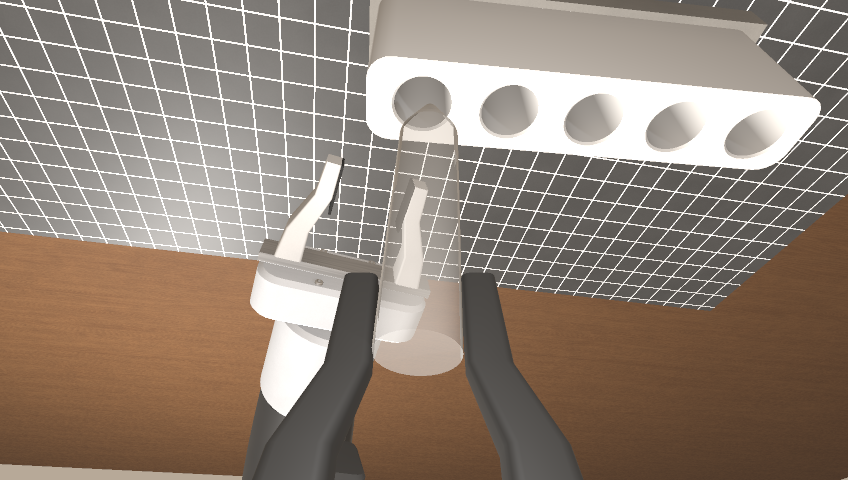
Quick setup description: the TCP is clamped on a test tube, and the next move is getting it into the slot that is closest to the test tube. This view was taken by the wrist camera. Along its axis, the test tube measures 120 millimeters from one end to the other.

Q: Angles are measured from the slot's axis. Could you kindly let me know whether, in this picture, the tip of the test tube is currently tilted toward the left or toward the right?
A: The tip is tilted toward the right.
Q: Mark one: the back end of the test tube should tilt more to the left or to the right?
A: right
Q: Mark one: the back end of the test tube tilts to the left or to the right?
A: left
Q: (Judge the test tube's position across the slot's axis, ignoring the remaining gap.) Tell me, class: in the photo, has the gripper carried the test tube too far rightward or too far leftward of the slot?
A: It has carried it too far rightward.
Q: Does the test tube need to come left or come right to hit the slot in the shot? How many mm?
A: Left, 3.1 mm
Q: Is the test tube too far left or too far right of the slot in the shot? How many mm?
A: Right, 3.1 mm
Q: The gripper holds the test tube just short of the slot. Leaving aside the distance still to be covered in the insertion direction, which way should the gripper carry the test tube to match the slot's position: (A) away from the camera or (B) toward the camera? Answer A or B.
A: B
